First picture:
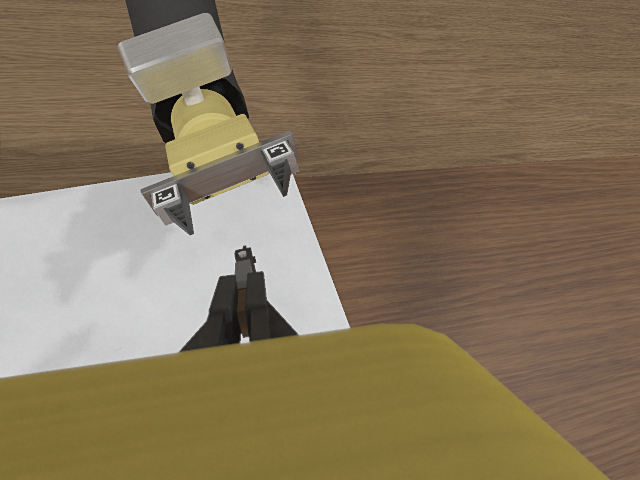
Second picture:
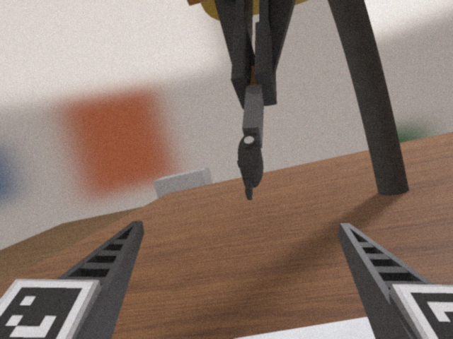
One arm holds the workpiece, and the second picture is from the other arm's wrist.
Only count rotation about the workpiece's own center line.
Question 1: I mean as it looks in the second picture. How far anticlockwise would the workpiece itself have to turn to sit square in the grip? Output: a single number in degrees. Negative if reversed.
+5

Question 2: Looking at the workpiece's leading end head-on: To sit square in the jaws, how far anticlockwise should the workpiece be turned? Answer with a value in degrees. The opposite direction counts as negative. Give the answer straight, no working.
+5

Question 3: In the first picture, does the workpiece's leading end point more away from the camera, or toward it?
away
